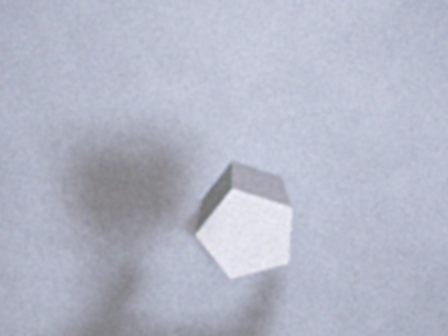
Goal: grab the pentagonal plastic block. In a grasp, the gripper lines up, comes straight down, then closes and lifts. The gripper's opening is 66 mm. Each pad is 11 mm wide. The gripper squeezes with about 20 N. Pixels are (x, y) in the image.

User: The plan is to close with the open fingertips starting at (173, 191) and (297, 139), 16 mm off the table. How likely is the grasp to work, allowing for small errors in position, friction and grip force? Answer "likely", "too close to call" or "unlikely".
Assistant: unlikely
